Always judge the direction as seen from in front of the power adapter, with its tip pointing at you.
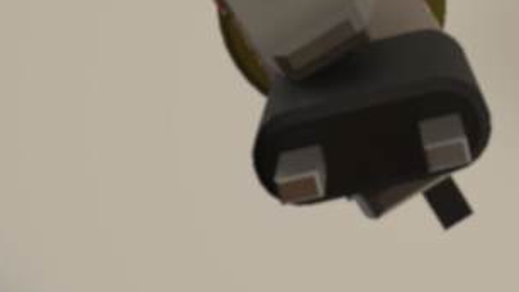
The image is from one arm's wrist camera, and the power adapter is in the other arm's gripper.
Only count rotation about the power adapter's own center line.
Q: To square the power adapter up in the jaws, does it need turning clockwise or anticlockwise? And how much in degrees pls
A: 18 deg anticlockwise

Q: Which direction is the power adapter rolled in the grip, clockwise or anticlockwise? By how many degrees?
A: 18 deg clockwise
